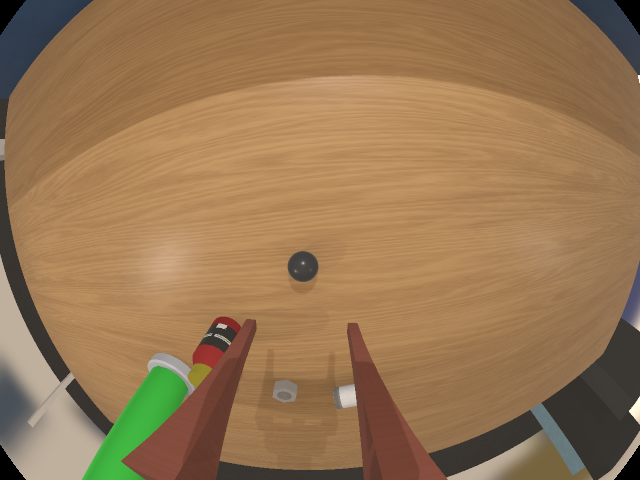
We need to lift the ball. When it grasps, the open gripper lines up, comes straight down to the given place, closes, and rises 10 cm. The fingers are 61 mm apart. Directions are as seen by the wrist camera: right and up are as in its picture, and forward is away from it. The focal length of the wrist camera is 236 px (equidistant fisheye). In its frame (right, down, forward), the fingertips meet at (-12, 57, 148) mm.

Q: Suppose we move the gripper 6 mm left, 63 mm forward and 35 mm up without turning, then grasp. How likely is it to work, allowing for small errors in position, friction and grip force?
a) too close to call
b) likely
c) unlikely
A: c

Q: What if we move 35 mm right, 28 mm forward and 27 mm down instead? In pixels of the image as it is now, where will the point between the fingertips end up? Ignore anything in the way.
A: (348, 344)

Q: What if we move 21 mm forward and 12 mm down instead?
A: (303, 331)

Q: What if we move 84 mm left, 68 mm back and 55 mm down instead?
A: (154, 432)

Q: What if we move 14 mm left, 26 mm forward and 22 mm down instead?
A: (287, 339)

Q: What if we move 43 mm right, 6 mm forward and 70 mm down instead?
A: (359, 401)

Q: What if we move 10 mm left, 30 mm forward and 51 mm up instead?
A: (290, 247)

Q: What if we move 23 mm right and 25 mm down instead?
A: (336, 358)

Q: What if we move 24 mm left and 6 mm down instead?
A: (266, 332)
